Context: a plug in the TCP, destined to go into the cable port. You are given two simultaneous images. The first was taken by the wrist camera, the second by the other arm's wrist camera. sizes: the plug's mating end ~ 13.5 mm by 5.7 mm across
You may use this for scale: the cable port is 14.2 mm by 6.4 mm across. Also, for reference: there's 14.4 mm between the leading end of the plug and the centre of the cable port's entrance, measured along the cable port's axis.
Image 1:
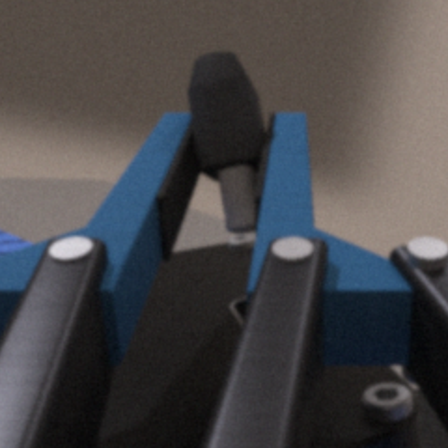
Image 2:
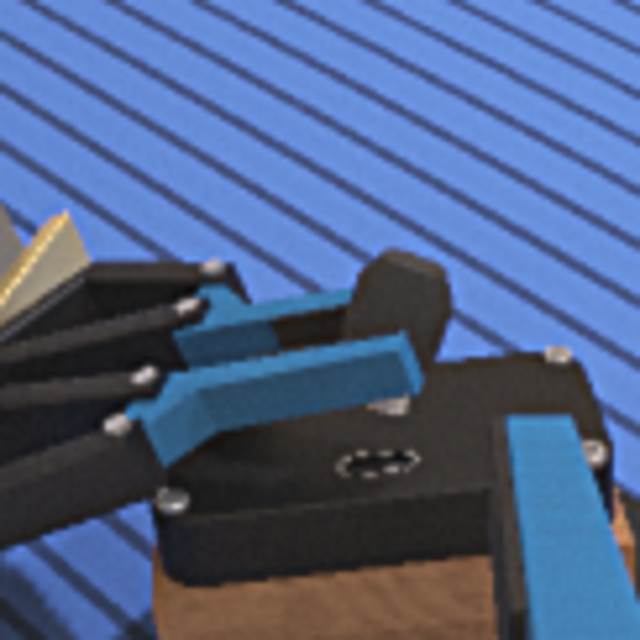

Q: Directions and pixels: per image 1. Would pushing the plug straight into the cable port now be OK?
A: No. Tilt the plug's rear end 4° to the right and 20° nearer to the camera, pivoting on its tip. Roll it 20° anticlockwise, as seen from its rear end. Then slide it straight in.
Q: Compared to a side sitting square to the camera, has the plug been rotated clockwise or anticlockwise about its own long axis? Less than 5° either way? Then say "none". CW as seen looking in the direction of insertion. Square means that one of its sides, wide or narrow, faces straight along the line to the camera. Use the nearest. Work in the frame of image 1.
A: clockwise
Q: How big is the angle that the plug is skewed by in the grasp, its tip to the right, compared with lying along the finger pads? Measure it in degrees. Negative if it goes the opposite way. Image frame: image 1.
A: 11
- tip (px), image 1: (248, 230)
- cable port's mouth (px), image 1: (256, 311)
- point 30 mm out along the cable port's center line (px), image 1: (238, 139)
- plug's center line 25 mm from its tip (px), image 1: (223, 89)
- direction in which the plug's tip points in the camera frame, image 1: [0.19, 0.96, -0.18]
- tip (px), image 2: (372, 400)
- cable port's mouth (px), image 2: (377, 463)
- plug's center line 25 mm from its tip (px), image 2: (407, 285)
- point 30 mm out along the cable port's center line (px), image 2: (363, 328)
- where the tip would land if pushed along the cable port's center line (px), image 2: (378, 463)
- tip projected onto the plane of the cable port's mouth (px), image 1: (257, 311)
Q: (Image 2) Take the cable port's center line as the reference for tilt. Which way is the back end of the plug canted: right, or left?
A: It's canted right.
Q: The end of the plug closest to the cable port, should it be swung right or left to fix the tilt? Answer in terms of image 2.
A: It should be swung right.
